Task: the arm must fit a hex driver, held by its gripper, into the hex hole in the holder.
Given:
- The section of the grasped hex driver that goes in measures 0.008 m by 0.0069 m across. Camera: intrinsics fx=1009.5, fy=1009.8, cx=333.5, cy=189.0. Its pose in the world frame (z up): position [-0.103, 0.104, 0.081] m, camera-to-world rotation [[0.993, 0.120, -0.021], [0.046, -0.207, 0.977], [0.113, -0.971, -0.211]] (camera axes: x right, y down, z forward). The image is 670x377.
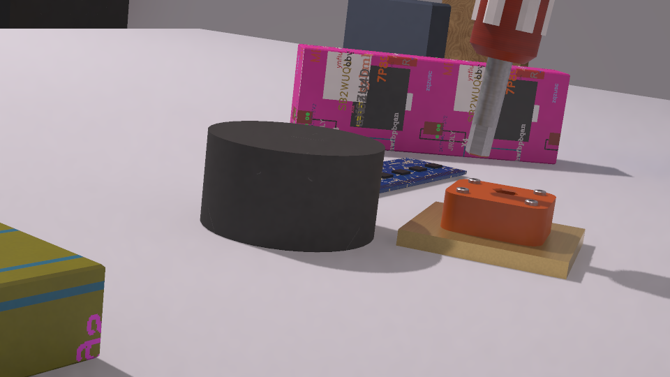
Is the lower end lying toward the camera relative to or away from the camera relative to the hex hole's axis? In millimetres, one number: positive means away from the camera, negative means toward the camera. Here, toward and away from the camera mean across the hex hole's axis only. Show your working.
Lower end at (476, 154), hex hole at (507, 191)
Gap along the axis ≈ 11.4 mm
Pushed straight in, it lands at (471, 188)
Its miss has a component of 2.3 px toward the camera
Scale that way ≈ 0.59 px/mm
Offset = 2.3 / 0.59 = 3.9 mm
Final answer: -3.9

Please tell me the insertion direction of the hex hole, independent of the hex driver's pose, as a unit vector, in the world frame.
[0.00, 0.00, -1.00]

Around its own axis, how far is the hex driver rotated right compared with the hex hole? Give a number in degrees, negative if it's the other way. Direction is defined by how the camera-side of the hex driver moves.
0

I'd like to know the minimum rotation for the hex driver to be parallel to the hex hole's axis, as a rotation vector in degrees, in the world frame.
[0, -6, 0]

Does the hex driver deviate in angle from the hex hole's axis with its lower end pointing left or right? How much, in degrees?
5° left

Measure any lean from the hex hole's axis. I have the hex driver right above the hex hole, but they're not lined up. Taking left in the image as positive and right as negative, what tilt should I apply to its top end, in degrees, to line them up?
5°

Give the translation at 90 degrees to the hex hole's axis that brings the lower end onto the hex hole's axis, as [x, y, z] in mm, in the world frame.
[11.8, 2.5, 0.0]

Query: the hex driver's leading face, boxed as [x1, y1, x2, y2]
[467, 152, 486, 157]

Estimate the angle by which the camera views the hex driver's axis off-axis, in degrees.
82

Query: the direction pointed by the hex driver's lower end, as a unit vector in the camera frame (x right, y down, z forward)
[-0.21, 0.96, 0.21]

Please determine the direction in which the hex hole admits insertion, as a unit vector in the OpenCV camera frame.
[-0.11, 0.97, 0.21]

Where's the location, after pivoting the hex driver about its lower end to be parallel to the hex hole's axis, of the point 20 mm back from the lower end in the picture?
(485, 93)

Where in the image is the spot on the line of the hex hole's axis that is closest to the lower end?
(512, 157)
